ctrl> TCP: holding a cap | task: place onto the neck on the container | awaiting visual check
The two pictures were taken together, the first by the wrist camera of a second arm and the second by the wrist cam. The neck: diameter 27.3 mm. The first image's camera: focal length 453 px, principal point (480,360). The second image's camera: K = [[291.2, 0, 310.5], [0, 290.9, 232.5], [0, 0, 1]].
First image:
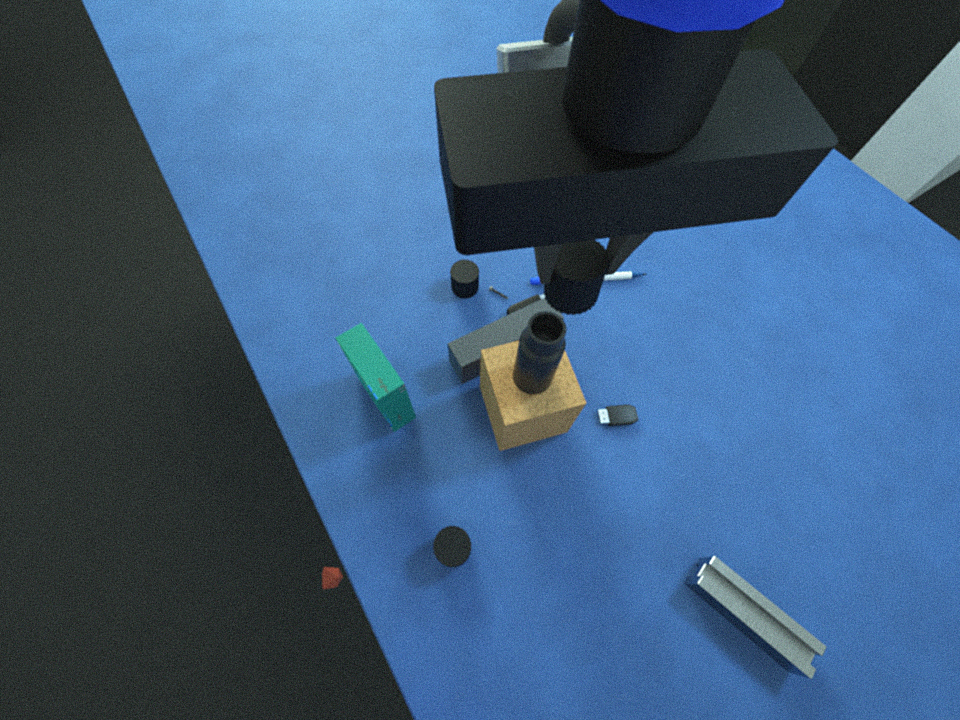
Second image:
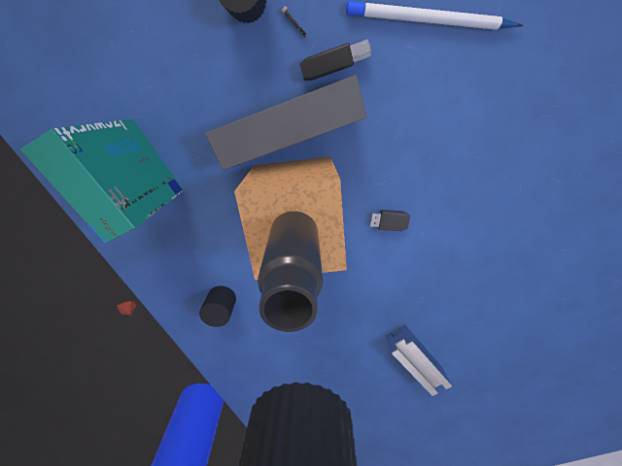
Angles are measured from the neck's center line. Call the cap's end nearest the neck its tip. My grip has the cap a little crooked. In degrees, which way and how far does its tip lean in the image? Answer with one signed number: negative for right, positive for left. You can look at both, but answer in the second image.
-3°

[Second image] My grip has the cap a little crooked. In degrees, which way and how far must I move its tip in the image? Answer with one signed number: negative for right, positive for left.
3°

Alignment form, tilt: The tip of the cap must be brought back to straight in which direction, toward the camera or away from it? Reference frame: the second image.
The tip must be brought back 3° toward the camera.

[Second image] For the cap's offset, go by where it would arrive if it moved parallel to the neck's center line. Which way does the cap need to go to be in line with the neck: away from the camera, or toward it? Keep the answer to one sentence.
It needs to go toward the camera.

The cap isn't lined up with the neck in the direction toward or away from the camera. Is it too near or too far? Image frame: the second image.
Too far

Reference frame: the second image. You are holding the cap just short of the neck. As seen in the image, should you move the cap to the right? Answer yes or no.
No

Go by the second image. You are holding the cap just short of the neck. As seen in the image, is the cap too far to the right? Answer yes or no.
Yes

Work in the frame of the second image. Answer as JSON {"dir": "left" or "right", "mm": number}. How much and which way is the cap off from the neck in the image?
{"dir": "right", "mm": 6.5}
